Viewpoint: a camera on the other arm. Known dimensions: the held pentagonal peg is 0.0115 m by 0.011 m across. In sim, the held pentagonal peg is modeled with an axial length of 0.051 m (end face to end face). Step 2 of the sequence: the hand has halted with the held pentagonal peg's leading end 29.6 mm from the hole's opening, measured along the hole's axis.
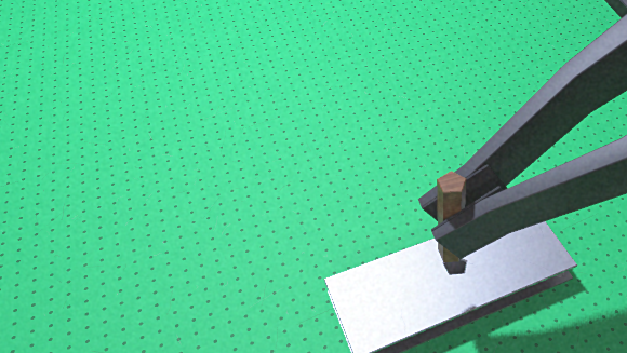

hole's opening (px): (455,265)
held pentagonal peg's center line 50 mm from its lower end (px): (451,183)
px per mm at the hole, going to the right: 1.9
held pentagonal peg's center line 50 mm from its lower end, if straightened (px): (453,180)
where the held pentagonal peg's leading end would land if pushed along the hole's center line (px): (449,286)
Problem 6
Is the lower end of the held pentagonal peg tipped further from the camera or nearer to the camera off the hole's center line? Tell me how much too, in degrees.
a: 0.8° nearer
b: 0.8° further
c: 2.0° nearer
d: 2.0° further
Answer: d
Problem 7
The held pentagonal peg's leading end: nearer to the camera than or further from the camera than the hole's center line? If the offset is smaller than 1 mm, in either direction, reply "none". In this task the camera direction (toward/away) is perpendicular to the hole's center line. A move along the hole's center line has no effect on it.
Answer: nearer
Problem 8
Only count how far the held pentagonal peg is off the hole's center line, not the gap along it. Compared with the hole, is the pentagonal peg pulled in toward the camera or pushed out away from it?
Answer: Pulled in
